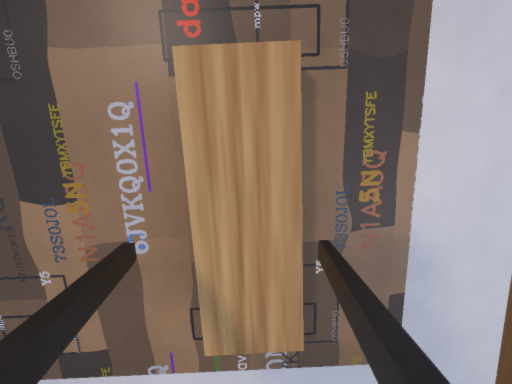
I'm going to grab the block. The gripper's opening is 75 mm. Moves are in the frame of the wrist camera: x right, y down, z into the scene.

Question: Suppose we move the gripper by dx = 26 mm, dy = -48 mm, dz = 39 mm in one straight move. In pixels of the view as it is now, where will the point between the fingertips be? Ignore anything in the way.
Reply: [282, 147]

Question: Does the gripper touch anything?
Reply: Yes.

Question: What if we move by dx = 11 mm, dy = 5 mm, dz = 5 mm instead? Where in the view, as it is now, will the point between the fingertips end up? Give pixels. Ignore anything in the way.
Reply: [254, 258]

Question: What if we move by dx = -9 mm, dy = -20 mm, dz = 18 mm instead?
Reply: [212, 200]

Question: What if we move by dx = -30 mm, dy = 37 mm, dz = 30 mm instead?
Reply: [175, 309]

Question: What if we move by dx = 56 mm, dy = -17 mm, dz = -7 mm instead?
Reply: [371, 208]

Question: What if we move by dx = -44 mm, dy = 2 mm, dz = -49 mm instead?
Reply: [21, 297]

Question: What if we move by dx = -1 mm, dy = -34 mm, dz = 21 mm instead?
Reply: [230, 170]

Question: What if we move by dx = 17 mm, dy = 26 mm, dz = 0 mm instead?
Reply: [267, 311]
